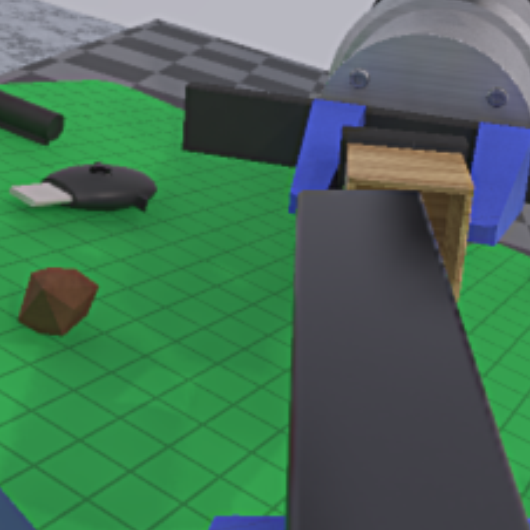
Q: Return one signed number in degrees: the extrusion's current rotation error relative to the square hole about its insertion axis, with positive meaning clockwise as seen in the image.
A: -5

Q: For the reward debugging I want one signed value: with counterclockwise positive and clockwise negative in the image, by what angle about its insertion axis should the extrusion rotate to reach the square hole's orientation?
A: -5°

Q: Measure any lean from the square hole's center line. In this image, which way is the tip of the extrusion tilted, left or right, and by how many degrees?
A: Left, 2 degrees

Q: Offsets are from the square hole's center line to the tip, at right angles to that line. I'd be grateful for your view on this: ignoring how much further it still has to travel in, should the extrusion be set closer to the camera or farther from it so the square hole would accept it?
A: farther

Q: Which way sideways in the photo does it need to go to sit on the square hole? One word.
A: right

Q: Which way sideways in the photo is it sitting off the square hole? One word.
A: left

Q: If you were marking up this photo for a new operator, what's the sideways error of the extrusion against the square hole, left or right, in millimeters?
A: Left, 8.0 mm
